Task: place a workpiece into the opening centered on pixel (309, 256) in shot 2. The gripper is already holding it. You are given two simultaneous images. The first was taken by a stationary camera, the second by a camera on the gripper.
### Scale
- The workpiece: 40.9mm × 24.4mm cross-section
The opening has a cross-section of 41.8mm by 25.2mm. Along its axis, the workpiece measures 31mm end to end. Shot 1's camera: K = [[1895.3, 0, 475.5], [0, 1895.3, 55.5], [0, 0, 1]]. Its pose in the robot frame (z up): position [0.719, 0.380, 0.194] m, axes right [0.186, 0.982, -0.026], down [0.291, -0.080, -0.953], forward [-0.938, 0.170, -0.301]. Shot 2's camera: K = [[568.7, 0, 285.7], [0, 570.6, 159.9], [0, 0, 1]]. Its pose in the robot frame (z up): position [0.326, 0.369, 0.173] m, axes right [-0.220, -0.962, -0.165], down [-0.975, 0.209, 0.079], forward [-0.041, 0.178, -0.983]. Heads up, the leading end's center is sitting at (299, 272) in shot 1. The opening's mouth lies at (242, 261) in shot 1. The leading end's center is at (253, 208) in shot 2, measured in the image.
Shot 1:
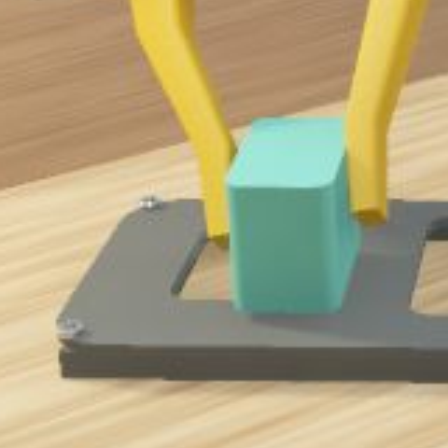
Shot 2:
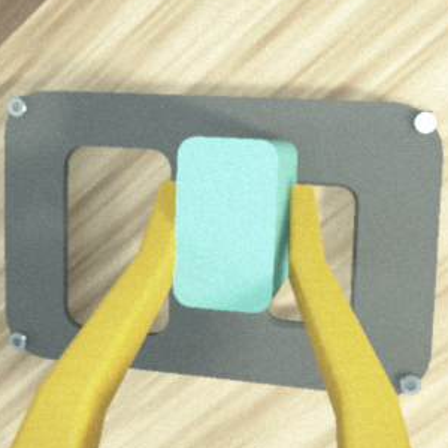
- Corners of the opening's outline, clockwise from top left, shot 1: (208, 227), (307, 228), (278, 297), (171, 297)
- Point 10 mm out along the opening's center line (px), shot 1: (239, 223)
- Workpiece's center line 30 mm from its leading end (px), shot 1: (291, 154)
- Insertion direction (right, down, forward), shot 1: [0.03, 0.95, 0.30]
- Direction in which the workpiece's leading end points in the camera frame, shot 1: [0.03, 0.94, 0.34]
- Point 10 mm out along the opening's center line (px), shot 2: (304, 265)
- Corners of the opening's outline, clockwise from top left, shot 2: (269, 183), (355, 188), (348, 329), (264, 321)
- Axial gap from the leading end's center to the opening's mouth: 3 mm
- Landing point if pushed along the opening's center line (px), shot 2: (255, 207)
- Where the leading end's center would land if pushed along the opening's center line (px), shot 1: (300, 284)
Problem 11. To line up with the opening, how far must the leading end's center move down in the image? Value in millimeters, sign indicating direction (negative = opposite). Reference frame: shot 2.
14
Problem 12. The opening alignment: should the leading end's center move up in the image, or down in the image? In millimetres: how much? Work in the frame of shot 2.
Down, 14 mm
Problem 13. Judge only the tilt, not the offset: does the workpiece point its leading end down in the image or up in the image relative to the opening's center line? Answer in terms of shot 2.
Down
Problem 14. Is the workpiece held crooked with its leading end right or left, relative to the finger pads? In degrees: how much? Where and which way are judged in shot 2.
Right, 11°
